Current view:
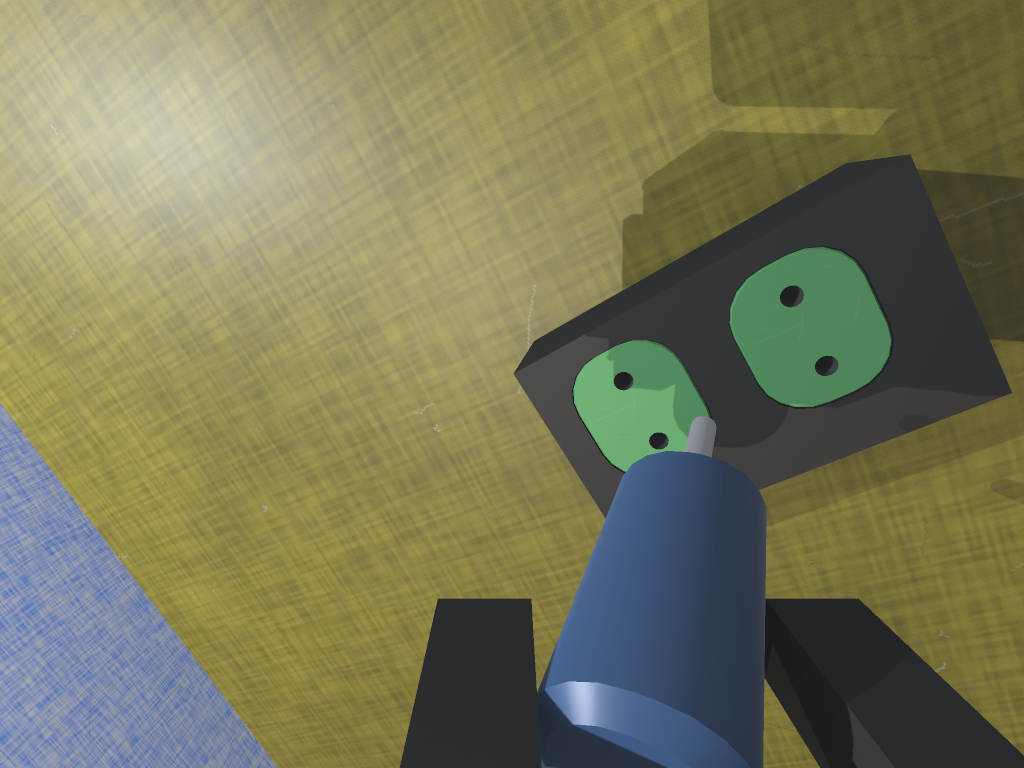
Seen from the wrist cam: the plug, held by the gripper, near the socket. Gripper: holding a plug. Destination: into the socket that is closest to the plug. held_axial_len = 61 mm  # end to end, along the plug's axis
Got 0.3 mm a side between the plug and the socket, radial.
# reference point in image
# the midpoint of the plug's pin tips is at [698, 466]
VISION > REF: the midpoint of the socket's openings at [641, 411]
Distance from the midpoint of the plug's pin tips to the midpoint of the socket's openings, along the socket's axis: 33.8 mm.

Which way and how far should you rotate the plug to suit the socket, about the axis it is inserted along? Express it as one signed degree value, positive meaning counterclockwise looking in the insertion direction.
+32°
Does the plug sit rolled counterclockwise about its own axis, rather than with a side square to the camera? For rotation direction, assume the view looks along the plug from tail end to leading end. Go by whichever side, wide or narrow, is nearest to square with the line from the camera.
Yes
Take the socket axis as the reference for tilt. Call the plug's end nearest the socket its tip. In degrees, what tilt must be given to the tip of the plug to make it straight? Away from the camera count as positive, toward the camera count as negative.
+5°
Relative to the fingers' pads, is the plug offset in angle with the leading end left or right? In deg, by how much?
24° right
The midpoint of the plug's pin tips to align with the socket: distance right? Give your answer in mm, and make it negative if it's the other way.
-10.2
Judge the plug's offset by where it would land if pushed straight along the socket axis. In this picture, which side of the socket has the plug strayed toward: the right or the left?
It has strayed toward the right.
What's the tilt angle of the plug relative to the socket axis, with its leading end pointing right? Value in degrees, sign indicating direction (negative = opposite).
14
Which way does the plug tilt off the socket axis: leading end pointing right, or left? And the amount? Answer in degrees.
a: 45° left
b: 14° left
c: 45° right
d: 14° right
d
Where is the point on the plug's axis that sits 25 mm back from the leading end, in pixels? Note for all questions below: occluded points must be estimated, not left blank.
[680, 557]
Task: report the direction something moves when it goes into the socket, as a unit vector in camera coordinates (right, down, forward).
[0.20, -0.34, 0.92]
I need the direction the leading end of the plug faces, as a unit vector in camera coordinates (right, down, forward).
[0.40, -0.44, 0.80]
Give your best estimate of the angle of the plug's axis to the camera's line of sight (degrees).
35
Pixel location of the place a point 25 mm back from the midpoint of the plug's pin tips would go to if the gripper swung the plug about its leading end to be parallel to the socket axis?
[719, 546]
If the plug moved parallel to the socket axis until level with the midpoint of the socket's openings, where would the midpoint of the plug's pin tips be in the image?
[681, 402]
